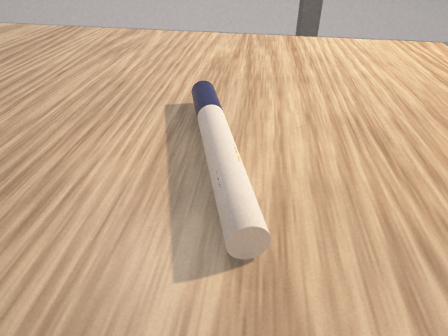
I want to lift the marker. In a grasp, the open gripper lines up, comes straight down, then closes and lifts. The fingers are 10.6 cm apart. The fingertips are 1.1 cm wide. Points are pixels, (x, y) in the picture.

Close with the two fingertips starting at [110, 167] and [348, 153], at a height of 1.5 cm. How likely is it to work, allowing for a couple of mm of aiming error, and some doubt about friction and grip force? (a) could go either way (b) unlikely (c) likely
b
